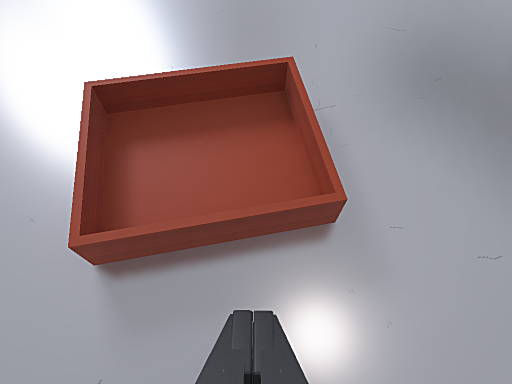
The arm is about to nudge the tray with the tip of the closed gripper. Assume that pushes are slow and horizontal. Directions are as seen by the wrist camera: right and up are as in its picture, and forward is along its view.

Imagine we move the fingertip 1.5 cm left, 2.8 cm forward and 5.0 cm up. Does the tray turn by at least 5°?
No
